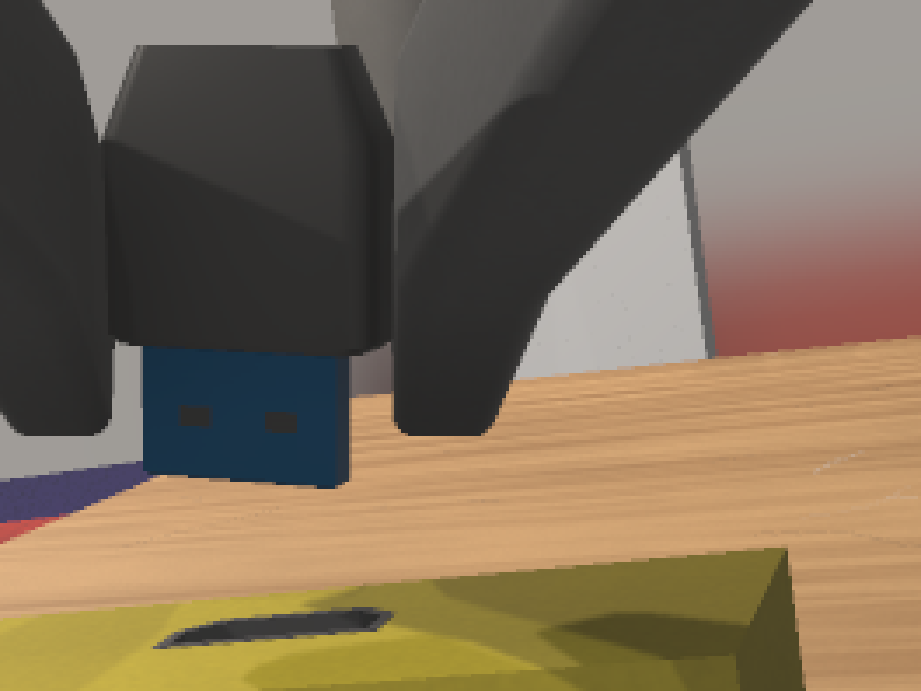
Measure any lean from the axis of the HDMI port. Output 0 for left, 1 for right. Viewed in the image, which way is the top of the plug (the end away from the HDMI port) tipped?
1

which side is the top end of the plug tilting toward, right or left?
right

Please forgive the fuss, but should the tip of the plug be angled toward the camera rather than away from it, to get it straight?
Yes

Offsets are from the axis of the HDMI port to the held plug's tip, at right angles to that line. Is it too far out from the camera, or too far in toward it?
Too far out from the camera, 4.7 mm.

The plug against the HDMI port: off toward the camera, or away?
away

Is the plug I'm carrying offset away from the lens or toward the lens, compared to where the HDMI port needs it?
It's offset away from the lens.
